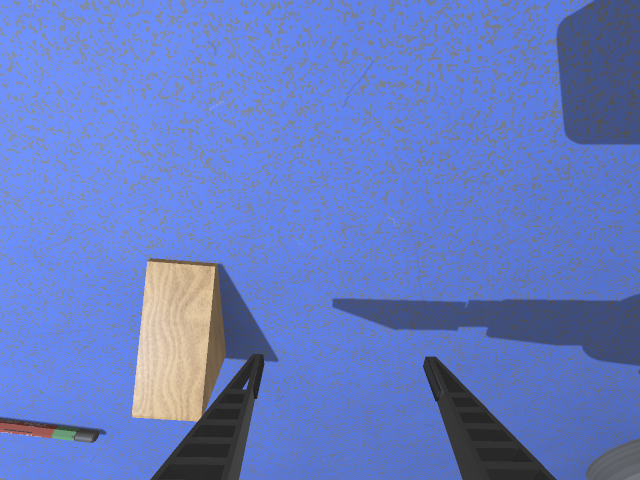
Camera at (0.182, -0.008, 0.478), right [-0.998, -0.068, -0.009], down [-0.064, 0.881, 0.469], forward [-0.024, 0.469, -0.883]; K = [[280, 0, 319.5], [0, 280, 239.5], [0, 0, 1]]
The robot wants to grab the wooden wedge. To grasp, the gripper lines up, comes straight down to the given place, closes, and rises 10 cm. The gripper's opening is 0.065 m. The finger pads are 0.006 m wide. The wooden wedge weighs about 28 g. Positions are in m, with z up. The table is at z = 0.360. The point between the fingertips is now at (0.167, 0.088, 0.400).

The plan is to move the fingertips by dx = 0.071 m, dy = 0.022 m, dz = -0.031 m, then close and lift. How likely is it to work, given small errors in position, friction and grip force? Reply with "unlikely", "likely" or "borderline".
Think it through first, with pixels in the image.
Open fingertips: (141, 332) and (263, 333)
Their height above the table: 0.009 m
Way in: clear.
The fingers overlap it by 0.018 m from their tips.
Width at the pads: 0.033 m
Once gripped, the pads press on it about 5° from head-on.
Weight: about 28 g
Center of mass: (183, 342), 0.003 m horizontally from the middle of where it's gripped
The pads can hold that.
Answer: likely

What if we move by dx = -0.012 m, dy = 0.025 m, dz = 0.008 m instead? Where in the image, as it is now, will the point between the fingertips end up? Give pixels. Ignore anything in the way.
(367, 418)

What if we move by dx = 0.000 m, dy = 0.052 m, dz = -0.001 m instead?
(332, 429)

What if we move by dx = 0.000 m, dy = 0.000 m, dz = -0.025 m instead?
(340, 317)
